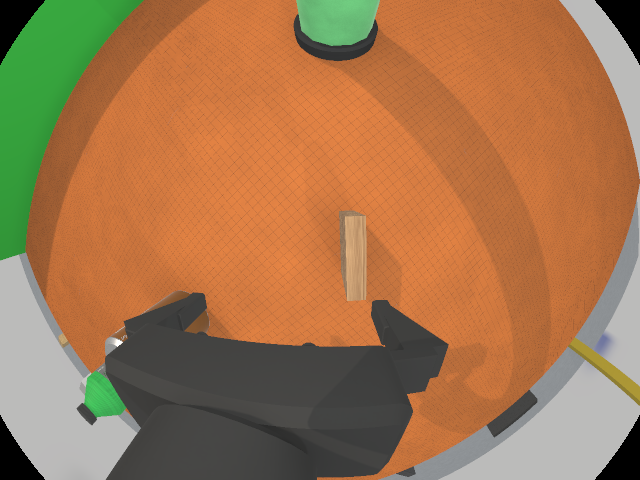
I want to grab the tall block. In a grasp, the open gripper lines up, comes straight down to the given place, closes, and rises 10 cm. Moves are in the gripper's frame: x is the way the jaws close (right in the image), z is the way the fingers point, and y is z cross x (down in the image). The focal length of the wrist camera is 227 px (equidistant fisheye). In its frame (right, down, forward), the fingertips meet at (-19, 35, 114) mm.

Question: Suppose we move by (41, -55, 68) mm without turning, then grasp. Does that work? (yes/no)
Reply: no

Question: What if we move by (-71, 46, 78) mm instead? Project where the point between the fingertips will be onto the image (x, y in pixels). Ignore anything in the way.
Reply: (228, 307)

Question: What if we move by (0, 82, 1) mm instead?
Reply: (292, 403)

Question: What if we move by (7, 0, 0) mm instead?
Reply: (297, 308)

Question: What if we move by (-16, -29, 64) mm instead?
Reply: (276, 234)
